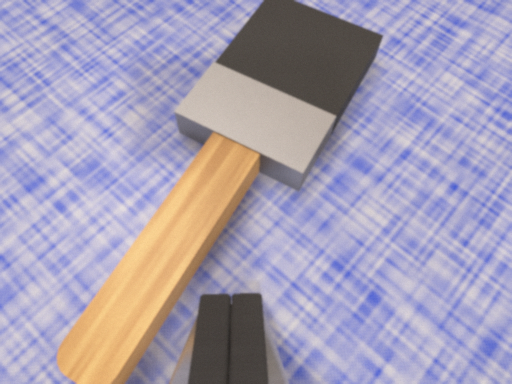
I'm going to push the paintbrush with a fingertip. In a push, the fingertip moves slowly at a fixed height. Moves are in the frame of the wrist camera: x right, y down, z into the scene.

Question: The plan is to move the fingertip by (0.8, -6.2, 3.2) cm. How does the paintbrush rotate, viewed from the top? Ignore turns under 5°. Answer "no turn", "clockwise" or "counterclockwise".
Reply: no turn

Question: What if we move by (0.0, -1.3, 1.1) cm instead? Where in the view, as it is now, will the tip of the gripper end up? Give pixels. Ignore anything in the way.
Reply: (233, 258)
